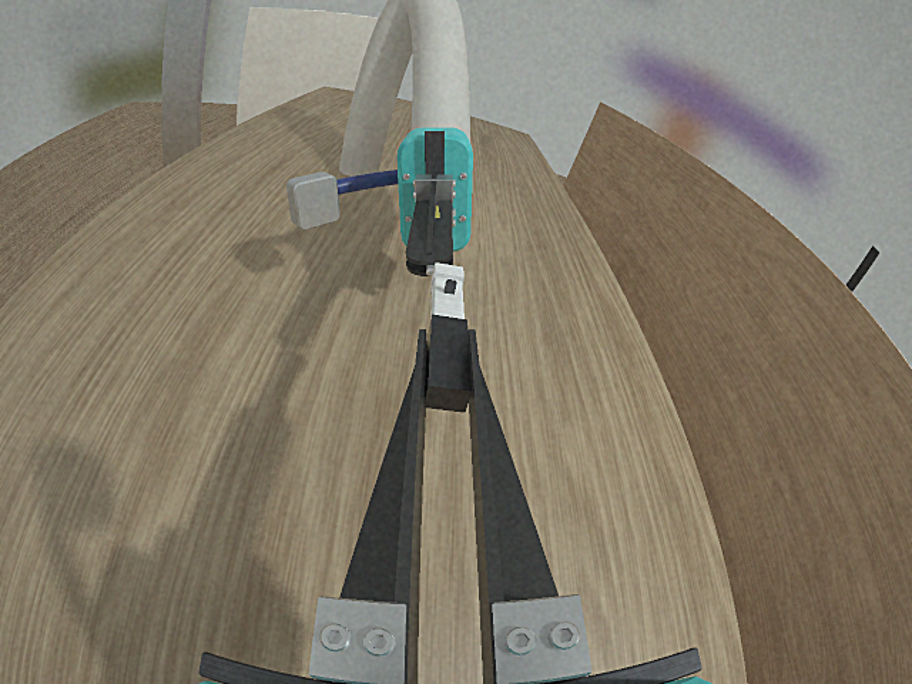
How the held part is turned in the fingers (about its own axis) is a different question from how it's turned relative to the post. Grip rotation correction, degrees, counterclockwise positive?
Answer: +11°
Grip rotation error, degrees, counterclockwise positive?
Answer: -11°
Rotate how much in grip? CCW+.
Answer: +11°
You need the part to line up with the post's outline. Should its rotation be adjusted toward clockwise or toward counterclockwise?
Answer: It should be adjusted toward counterclockwise.
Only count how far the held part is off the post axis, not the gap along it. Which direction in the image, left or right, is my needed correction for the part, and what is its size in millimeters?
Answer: Left, 7.0 mm
